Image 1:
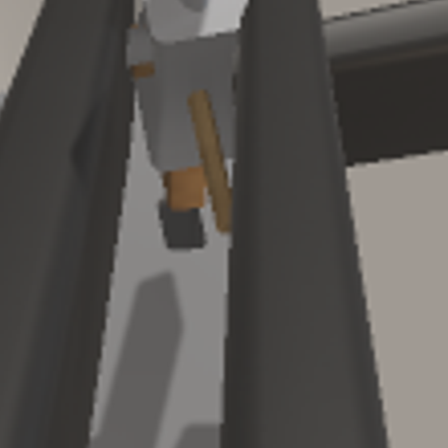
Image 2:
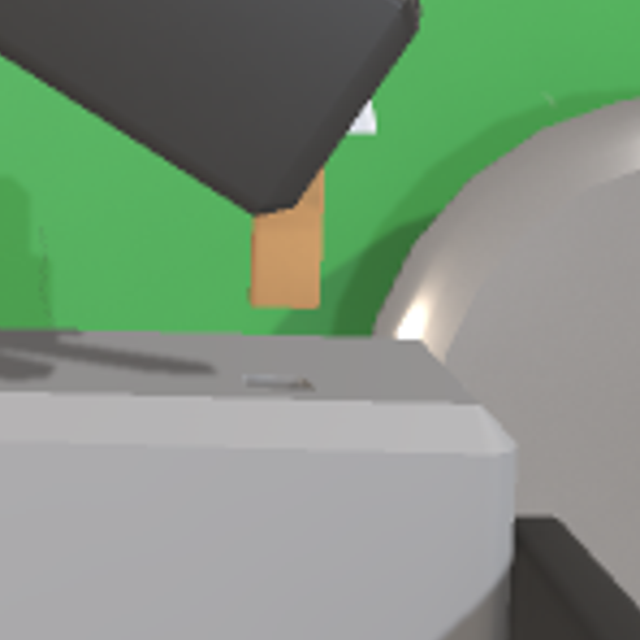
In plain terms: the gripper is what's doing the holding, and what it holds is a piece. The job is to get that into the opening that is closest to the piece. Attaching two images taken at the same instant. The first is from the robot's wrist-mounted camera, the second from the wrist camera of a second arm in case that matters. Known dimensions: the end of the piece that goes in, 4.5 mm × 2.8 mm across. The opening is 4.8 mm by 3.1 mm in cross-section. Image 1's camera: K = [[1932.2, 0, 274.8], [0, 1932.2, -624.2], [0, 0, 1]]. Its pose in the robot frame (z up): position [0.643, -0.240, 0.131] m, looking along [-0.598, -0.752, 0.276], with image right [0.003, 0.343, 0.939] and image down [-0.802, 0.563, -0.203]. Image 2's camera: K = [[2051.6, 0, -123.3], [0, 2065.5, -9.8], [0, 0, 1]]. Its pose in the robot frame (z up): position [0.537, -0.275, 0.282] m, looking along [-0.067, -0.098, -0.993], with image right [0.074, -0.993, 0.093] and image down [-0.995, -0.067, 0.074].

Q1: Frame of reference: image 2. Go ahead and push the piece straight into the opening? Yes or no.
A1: Yes. It's lined up and straight, so slide it straight in.
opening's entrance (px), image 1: [181, 221]
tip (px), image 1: [181, 183]
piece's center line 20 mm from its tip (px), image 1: [185, 30]
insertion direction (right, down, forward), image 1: [-0.04, 0.78, 0.63]
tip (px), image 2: [281, 302]
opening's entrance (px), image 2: [275, 382]
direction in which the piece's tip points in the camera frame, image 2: [-0.02, 1.00, 0.10]
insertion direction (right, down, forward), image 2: [-0.02, 1.00, 0.10]
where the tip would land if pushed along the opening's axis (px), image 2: [278, 382]
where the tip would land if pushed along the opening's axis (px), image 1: [181, 219]
